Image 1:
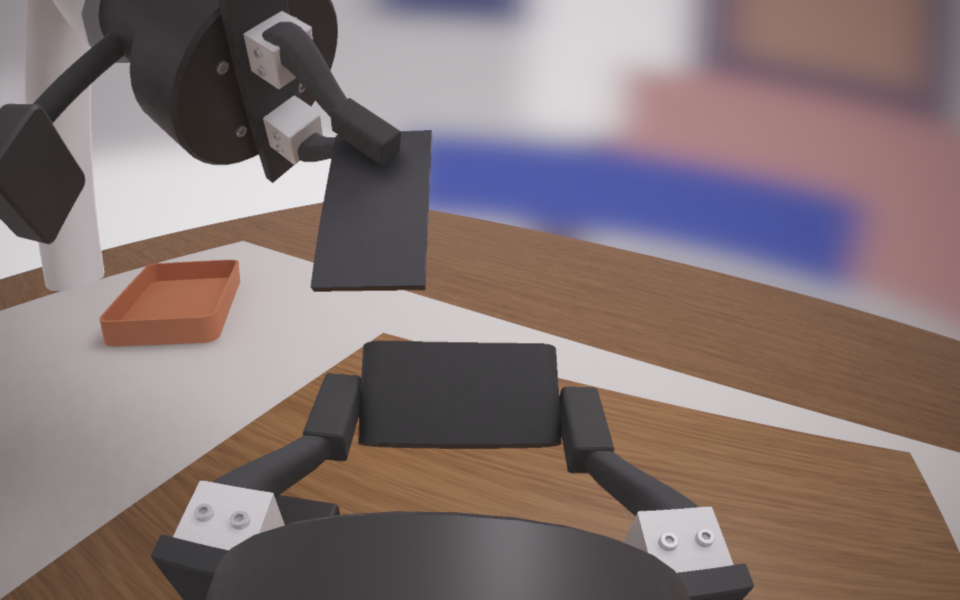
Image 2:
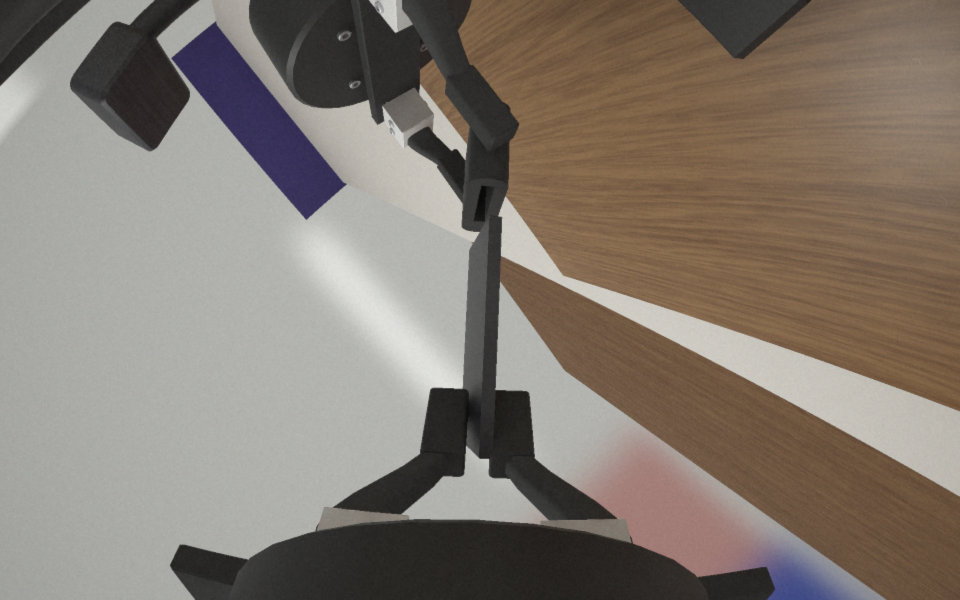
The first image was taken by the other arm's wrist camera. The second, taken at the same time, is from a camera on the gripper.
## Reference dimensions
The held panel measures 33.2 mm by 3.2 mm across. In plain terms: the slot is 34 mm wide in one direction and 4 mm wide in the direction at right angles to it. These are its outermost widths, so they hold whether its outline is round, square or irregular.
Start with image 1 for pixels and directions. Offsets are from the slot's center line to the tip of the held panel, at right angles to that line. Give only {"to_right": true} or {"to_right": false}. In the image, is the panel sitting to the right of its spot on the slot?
{"to_right": false}
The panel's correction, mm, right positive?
22.7 mm
